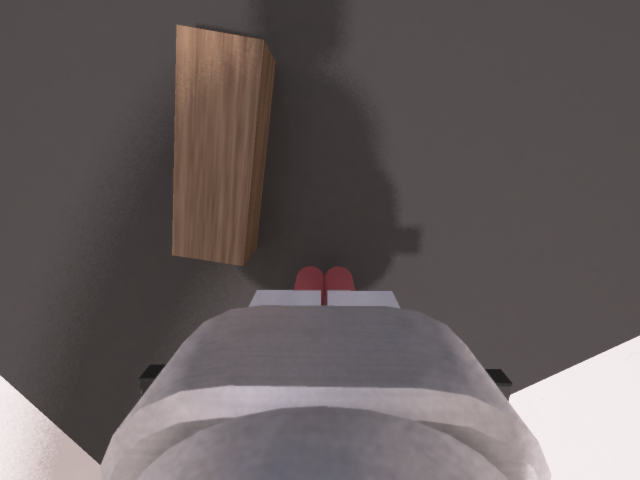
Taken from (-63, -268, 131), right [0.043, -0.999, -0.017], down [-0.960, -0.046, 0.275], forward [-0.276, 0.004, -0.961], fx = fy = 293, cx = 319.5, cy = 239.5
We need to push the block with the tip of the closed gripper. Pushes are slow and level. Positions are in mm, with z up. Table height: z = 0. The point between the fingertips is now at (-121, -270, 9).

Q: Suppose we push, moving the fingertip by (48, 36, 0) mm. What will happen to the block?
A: It slides, and turns clockwise by about 30° (seen from above).

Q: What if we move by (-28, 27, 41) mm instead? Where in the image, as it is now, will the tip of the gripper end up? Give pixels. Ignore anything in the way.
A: (240, 413)
